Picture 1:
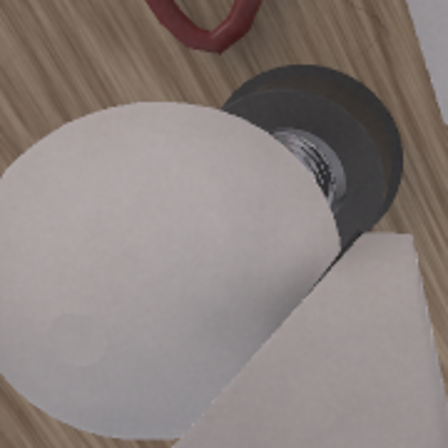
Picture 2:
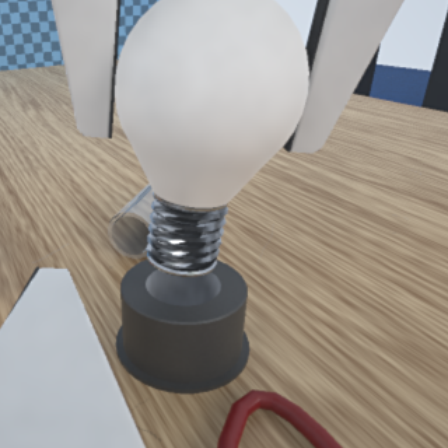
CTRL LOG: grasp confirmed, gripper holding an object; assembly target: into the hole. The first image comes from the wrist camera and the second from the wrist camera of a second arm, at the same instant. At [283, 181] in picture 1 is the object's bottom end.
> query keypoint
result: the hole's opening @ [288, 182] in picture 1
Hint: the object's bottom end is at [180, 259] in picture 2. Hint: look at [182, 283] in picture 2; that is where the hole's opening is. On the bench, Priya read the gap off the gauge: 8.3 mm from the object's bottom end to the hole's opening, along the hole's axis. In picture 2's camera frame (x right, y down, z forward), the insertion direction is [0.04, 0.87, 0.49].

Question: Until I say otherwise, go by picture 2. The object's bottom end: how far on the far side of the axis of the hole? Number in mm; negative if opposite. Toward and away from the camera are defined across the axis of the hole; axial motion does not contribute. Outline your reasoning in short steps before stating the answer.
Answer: Picture 2: leading end at [180, 259], hole at [182, 283]
Picture 1: leading end at [283, 181], hole at [288, 182]
Let g be the gap along the axis, d the offset away from picture 2's camera, and s the offset to the right in picture 2
s ≈ -0.6 mm
In picture 2 it looks 5.6 mm out along the axis: 0.83 g + 0.55 d = 5.6
In picture 1 it looks 0.4 mm out along the axis: 0.31 g + 0.79 d + 0.52 s = 0.4
Solving: g = 8.3 mm, d = -2.4 mm
=> -2.4
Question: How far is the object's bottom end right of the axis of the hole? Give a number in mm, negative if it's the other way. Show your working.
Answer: Leading end at [180, 259], hole at [182, 283]
Gap along the axis ≈ 8.3 mm
Pushed straight in, it lands at [180, 288]
Its miss has a component of 2.6 px left
Scale that way ≈ 4.1 px/mm
Offset = 2.6 / 4.1 = 0.6 mm
=> -0.6
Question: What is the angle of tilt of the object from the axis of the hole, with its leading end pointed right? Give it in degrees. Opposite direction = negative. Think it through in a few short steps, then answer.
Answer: Leading end at [180, 259]
50 mm back along its center line: [218, 22]
If it were straight, that would be at [186, 22]
The difference has a component of 32.6 px right
At about 5.59 px/mm, that's 32.6 / 5.59 = 5.8 mm
Its rear end leans asin(5.8 / 50) = 7° that way, so its leading end points left
=> -7
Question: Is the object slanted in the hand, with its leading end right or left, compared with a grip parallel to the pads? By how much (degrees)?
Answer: 0 degrees
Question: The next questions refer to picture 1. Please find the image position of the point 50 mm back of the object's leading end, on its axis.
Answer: [115, 310]
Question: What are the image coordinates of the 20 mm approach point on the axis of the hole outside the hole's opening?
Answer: [261, 216]
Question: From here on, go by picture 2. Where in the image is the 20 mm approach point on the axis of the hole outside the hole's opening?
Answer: [184, 210]
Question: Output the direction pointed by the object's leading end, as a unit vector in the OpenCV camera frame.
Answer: [-0.07, 0.87, 0.48]
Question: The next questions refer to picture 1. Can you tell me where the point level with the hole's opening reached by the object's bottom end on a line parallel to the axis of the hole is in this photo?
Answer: [293, 169]
